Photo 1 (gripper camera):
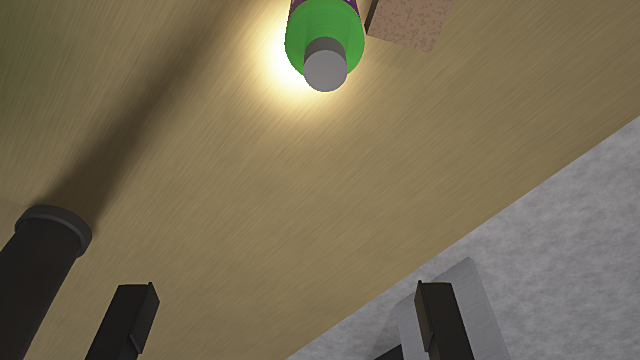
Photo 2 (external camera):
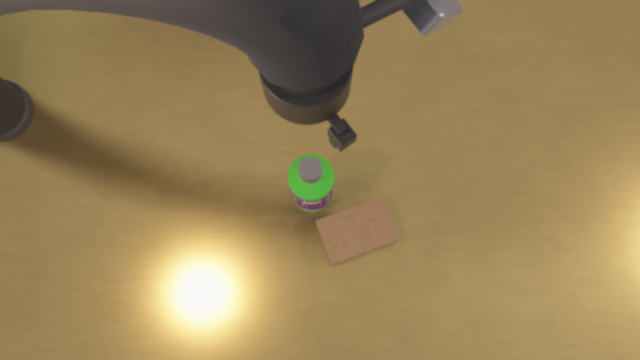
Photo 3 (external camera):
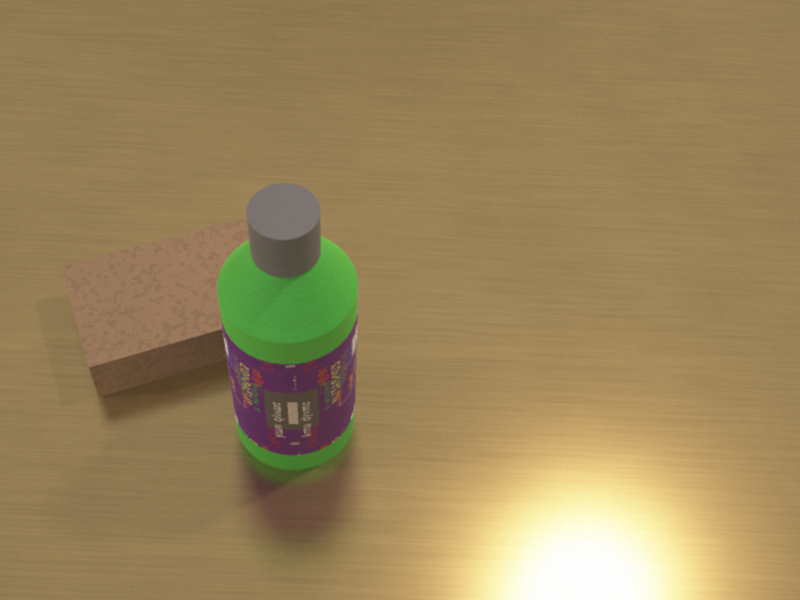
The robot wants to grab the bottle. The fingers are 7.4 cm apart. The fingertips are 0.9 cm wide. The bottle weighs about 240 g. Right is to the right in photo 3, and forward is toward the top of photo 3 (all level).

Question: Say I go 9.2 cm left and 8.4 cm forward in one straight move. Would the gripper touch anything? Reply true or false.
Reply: false
